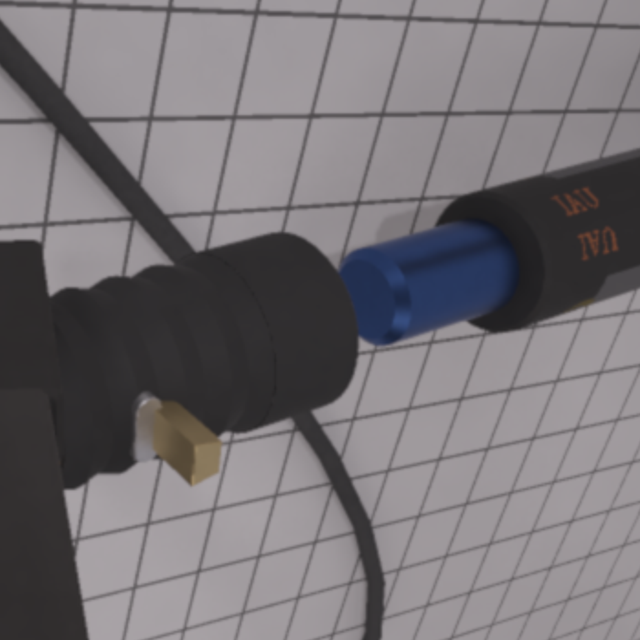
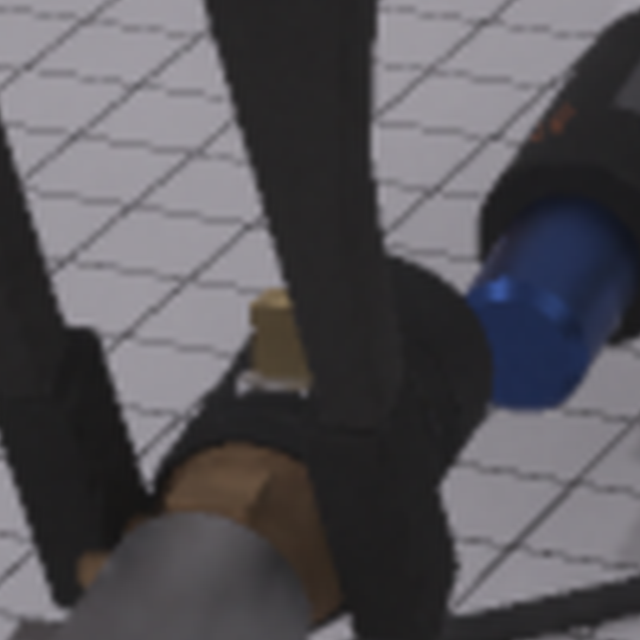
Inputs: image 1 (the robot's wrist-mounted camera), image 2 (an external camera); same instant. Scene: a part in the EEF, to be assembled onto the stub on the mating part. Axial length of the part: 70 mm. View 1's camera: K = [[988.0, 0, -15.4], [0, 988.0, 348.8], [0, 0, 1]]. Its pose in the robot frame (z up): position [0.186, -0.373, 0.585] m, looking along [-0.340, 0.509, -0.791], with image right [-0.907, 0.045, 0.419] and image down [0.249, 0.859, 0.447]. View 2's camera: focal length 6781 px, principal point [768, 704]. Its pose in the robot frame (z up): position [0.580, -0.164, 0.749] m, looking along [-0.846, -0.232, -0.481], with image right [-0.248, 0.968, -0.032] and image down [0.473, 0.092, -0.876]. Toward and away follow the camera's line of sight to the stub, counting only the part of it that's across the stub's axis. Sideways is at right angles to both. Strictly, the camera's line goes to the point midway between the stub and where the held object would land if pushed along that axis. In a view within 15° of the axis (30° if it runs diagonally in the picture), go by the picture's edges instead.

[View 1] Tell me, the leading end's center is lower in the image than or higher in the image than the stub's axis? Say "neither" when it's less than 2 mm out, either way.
neither
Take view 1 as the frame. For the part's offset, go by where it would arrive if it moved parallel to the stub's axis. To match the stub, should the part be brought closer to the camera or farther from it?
Farther
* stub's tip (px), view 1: [364, 299]
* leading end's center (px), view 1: [294, 319]
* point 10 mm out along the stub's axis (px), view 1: [296, 319]
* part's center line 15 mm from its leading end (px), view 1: [174, 355]
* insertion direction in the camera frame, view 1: [0.91, -0.25, 0.34]
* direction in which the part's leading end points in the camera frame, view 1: [0.91, -0.25, 0.34]
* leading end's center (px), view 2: [381, 357]
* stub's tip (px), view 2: [512, 353]
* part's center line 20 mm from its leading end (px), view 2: [304, 469]
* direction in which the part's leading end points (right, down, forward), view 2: [0.25, -0.47, 0.85]
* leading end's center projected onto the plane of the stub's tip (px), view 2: [443, 266]
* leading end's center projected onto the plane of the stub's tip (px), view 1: [419, 282]
